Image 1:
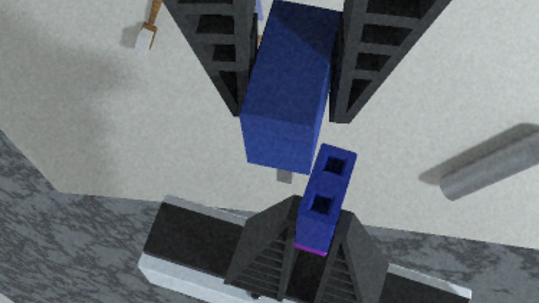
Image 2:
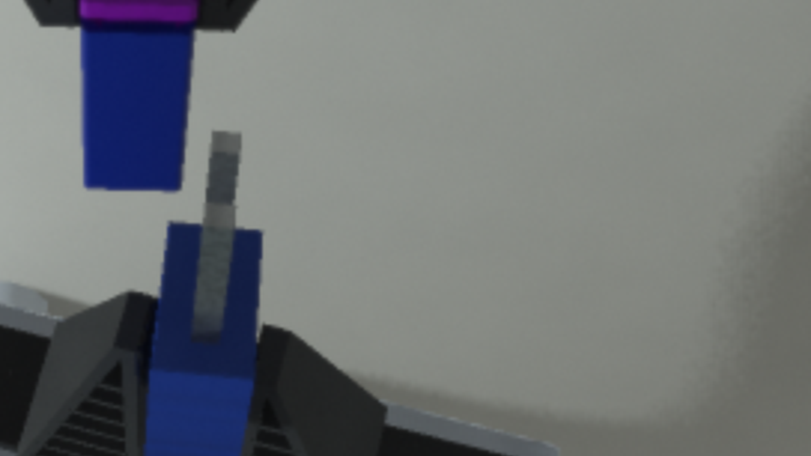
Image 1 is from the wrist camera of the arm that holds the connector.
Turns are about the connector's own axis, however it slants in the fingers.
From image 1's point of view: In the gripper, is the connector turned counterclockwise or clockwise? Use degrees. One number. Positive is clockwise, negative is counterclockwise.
+10
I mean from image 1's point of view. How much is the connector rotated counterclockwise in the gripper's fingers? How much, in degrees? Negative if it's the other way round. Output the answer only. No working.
-10
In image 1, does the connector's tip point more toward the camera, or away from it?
away
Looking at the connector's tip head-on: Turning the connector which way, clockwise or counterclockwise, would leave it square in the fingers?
clockwise
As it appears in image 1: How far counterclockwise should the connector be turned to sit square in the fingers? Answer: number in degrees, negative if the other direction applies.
+10
